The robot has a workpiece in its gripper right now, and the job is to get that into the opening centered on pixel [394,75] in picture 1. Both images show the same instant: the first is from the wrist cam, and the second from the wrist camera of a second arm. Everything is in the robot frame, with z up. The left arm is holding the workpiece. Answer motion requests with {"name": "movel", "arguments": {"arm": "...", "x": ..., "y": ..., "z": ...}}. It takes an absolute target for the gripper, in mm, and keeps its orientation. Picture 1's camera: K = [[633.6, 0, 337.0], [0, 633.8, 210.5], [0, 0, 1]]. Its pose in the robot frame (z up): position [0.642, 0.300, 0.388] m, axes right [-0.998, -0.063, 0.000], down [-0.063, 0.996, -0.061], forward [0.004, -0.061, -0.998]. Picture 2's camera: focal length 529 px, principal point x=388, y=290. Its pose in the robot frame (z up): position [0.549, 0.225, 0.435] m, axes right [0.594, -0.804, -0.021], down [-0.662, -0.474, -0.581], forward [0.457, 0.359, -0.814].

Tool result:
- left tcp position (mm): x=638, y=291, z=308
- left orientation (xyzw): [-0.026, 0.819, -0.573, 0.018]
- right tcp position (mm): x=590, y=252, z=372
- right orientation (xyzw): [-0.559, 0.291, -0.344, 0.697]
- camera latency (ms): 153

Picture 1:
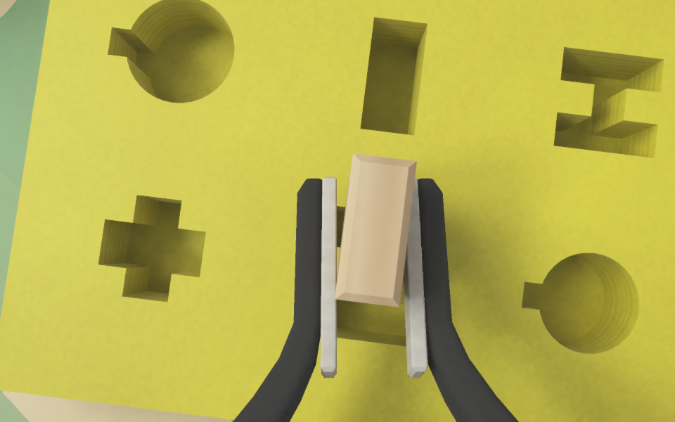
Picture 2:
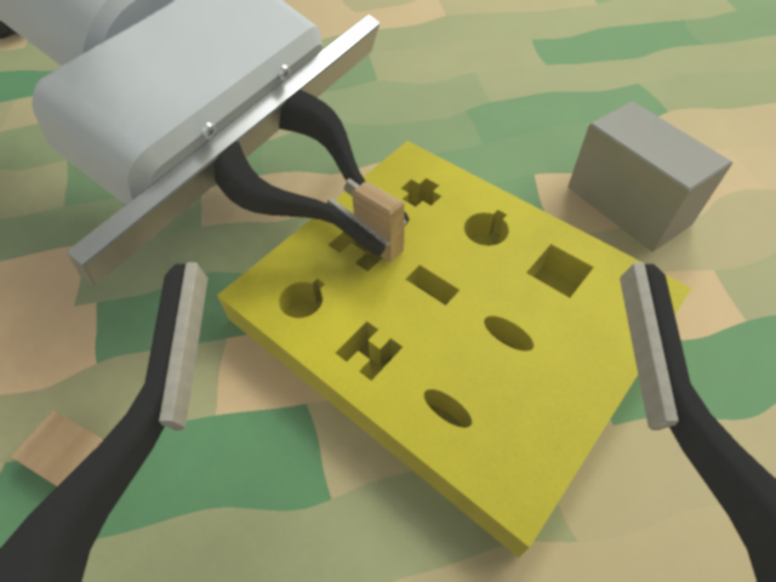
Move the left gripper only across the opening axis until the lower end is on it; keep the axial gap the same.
{"name": "movel", "arguments": {"arm": "left", "x": 635, "y": 268, "z": 308}}
